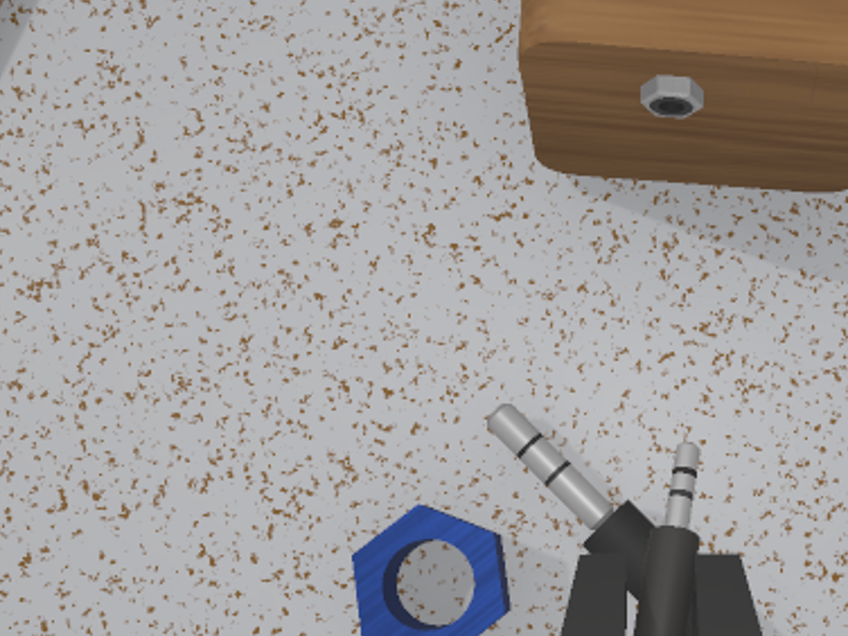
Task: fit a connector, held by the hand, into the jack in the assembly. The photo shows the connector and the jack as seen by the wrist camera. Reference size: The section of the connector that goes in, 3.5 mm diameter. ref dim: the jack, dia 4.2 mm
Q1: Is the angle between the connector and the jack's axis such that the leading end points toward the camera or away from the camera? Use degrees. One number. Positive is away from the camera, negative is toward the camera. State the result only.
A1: 19

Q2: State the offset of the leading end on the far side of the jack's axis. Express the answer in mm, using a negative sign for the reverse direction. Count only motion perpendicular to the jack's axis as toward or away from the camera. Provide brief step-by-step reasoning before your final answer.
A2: Leading end at [688, 445], jack at [671, 106]
Gap along the axis ≈ 56.7 mm
Pushed straight in, it lands at [705, 75]
Its miss has a component of 33.4 px toward the camera
Scale that way ≈ 2.84 px/mm
Offset = 33.4 / 2.84 = 11.8 mm
Answer: -11.8

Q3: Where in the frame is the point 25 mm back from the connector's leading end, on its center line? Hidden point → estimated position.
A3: [663, 611]

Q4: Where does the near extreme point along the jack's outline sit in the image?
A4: [671, 101]

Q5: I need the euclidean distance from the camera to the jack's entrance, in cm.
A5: 17.5 cm

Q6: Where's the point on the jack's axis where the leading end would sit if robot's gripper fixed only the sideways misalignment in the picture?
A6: [654, 451]
